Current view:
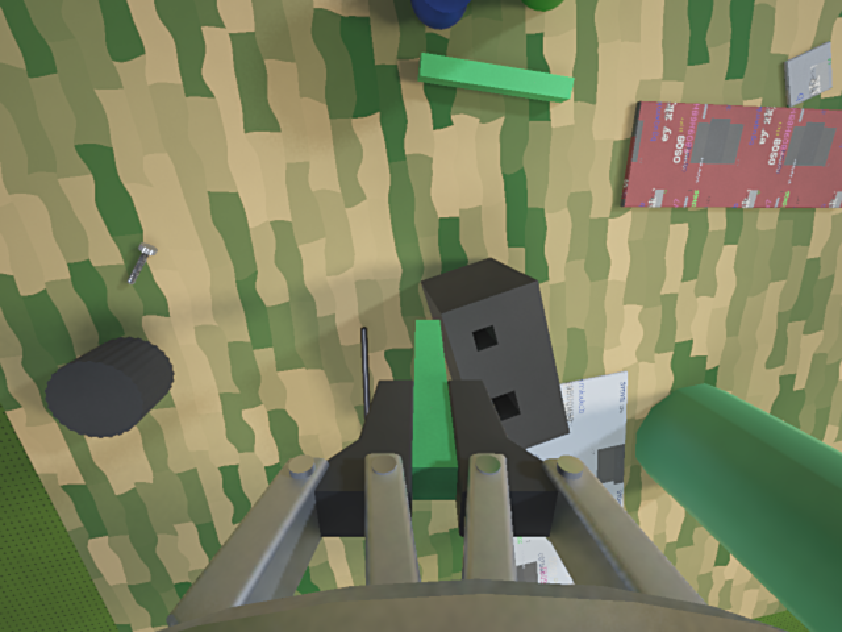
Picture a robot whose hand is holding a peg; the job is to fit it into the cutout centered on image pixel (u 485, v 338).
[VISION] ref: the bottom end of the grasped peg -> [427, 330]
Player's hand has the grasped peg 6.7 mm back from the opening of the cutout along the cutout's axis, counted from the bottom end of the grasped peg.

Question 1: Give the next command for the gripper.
Swing the peg's tail end 7.6° to the right and 5.3° toward the top of the picture, pivoting on its tip. Turn it 17.3° anticlockwise, as seen from its tail end. Shift the peg 24.9 mm to the right and 6.9 mm toward the bottom of the picture. Then guide it straight in.

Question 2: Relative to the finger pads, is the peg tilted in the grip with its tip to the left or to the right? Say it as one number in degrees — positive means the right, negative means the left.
0.0

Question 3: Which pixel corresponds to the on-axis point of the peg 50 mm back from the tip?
[431, 413]

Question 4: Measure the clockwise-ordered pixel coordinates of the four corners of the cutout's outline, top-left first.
[471, 332], [493, 324], [498, 344], [477, 351]

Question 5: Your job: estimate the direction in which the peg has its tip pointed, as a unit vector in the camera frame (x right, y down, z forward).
[0.00, -0.39, 0.92]

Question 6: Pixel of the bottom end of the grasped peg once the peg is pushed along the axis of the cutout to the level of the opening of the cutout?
[424, 324]
